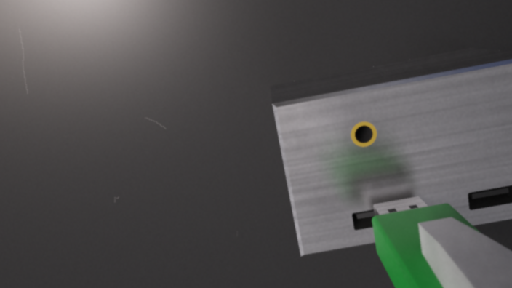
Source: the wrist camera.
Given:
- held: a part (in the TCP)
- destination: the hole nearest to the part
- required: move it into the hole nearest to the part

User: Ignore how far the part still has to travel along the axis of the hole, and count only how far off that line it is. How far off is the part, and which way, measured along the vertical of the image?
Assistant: 3.7 mm toward the top
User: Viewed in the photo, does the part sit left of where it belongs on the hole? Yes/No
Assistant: No
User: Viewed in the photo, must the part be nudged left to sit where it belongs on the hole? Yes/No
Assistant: Yes
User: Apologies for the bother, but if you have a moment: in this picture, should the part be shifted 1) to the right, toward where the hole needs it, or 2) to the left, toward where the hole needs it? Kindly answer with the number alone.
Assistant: 2
